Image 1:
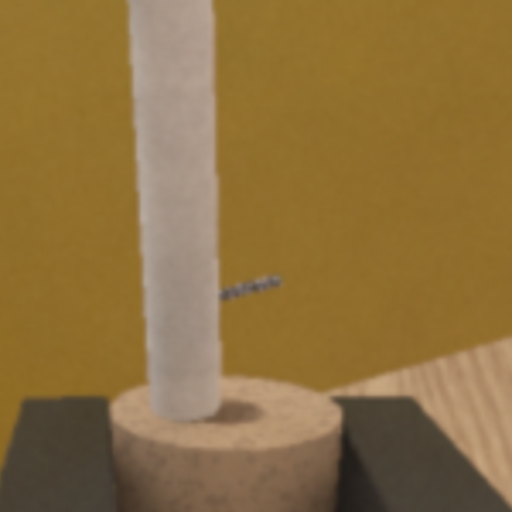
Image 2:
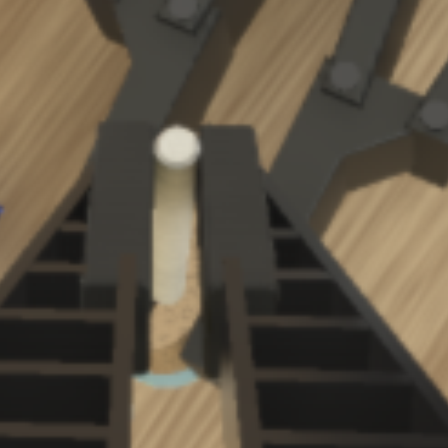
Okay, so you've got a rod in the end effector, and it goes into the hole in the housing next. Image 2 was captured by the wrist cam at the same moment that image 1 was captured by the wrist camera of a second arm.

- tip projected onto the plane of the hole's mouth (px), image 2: (167, 289)
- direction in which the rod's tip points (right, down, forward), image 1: [0.08, 0.80, 0.59]
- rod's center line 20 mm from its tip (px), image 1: (176, 163)
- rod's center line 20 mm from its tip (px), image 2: (170, 236)

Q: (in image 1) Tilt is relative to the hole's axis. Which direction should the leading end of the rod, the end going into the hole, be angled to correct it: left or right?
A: left

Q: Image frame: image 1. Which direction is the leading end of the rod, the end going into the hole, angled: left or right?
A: right
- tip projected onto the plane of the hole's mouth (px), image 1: (185, 416)
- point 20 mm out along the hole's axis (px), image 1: (234, 152)
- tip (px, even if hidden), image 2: (166, 288)
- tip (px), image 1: (185, 409)

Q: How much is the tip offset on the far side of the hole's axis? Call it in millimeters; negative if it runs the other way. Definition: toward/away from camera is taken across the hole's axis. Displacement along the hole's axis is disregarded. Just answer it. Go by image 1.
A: -2
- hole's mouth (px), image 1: (225, 410)
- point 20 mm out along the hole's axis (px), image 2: (122, 259)
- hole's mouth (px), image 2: (143, 288)
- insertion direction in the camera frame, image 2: [0.13, 0.39, 0.91]

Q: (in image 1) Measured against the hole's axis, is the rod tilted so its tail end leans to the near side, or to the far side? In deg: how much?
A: near side, 12°
